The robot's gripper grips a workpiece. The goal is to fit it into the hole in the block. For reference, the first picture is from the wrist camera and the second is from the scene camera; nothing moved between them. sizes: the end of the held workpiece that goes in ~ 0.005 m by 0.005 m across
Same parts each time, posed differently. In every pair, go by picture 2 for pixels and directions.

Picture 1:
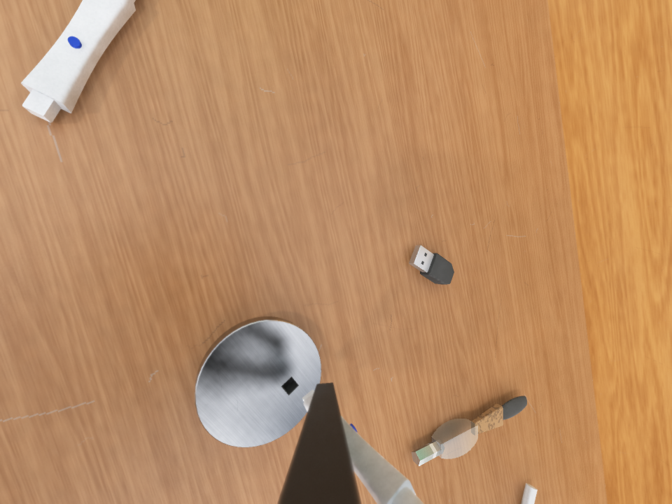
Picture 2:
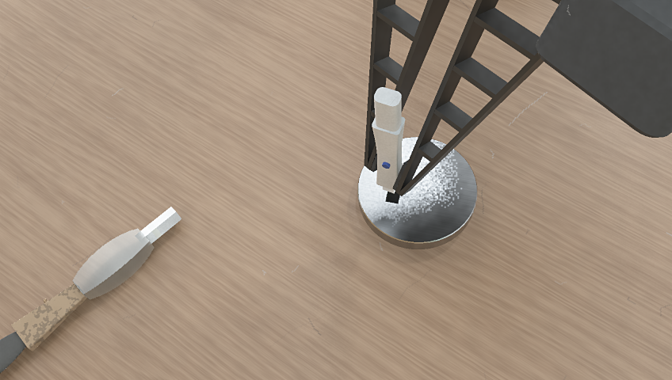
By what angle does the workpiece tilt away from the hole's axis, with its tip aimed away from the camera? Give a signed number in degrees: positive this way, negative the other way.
1.5
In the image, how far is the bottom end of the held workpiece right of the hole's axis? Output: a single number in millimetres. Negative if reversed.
-1
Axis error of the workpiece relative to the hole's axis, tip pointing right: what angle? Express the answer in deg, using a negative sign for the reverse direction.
1.5
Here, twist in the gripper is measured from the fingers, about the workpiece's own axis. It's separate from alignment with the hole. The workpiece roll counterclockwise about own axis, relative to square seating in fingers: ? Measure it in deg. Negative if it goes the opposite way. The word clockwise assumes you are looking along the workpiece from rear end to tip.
21.7
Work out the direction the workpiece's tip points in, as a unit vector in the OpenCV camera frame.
[0.08, 0.43, 0.90]

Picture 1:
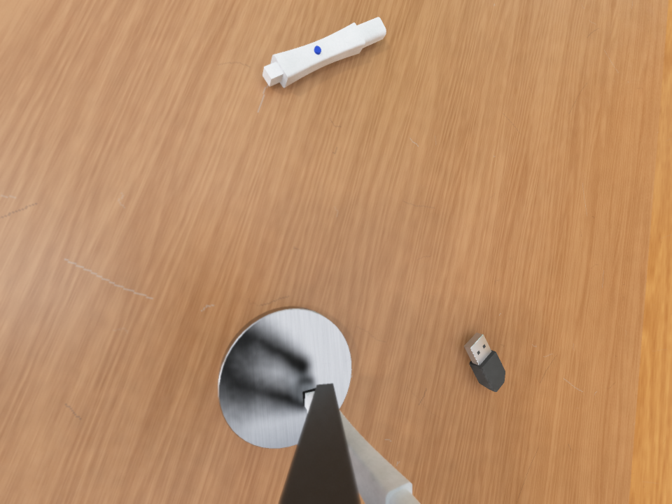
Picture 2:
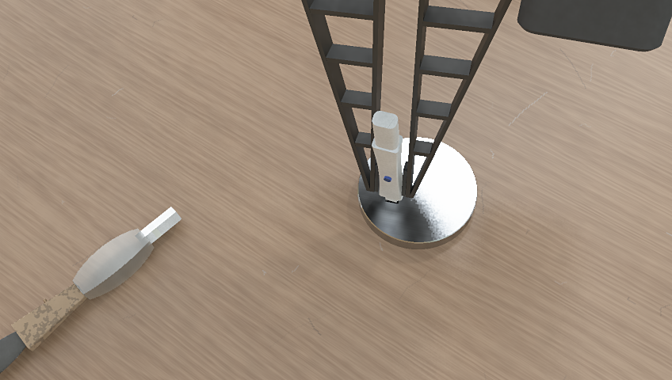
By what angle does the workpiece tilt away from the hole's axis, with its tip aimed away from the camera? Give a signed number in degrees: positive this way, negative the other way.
3.5
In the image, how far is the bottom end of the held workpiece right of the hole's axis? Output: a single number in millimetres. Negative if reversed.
0
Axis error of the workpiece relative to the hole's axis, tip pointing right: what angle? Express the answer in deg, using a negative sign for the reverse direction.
3.1
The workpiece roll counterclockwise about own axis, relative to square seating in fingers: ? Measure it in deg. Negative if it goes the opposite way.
-6.3
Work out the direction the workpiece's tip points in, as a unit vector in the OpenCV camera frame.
[0.12, 0.40, 0.91]

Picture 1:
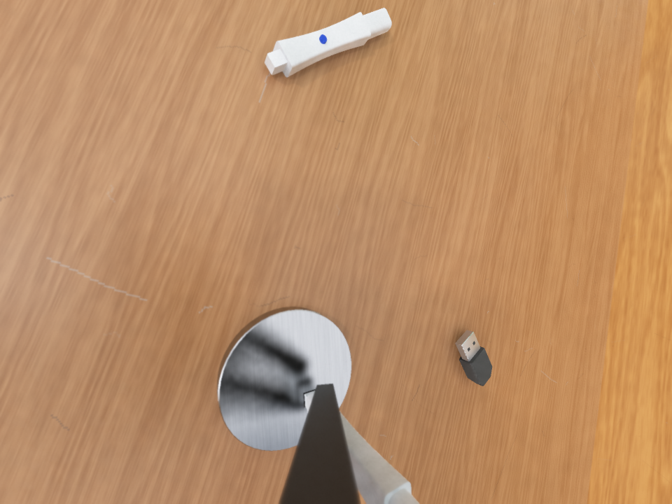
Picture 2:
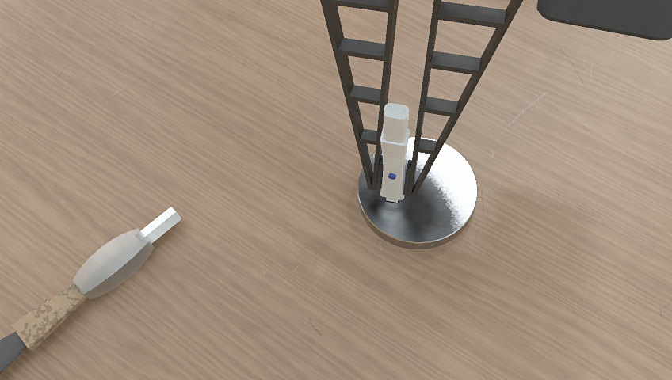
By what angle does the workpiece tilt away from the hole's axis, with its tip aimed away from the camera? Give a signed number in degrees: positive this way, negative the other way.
0.0
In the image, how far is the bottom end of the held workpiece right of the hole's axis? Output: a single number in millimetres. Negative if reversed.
0
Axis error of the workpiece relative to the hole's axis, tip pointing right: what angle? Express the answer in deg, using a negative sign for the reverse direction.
0.0
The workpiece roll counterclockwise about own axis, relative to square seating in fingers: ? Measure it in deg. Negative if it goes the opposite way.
0.0
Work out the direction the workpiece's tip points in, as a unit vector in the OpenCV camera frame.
[0.06, 0.45, 0.89]
